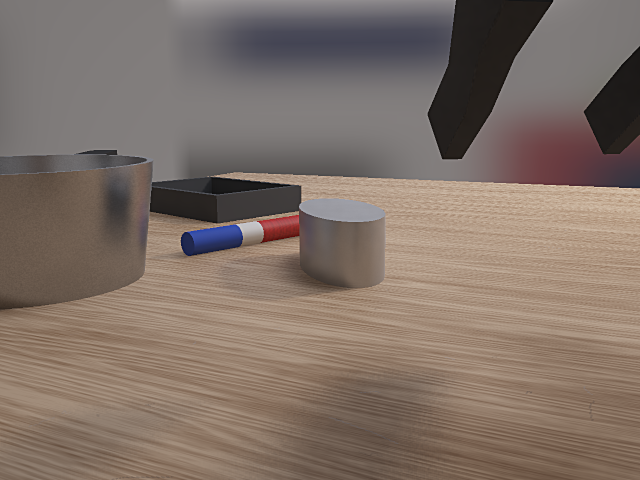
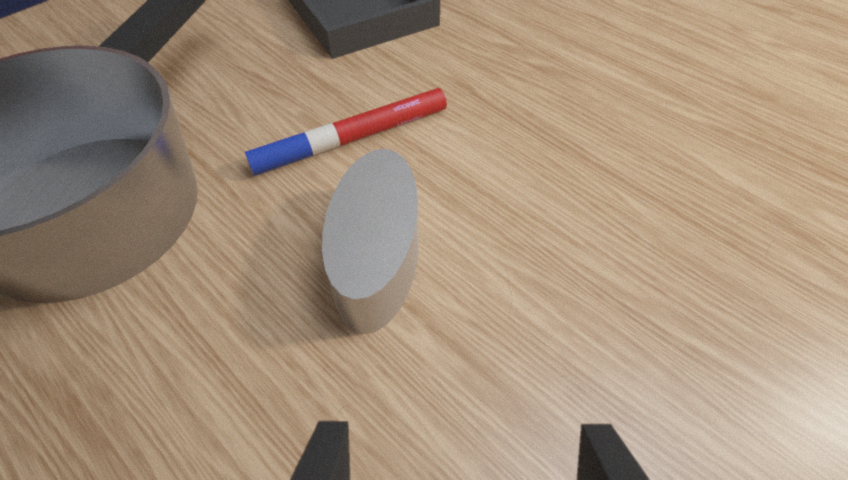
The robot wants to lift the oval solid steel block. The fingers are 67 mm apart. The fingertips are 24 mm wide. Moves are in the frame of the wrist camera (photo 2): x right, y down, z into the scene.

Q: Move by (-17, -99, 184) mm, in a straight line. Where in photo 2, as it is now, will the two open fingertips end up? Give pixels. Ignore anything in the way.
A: (363, 186) and (466, 186)

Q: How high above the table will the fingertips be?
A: -5 mm

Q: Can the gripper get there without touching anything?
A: No.

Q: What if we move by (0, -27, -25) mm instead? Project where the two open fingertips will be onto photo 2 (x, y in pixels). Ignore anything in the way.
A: (335, 390) and (607, 392)

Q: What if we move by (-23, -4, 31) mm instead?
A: (298, 408) and (487, 410)

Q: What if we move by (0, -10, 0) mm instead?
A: (349, 423) and (577, 425)

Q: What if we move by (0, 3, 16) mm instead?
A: (356, 444) and (563, 446)

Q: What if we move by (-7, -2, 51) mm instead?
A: (351, 398) and (522, 399)

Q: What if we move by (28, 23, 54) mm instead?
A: (439, 457) and (608, 459)
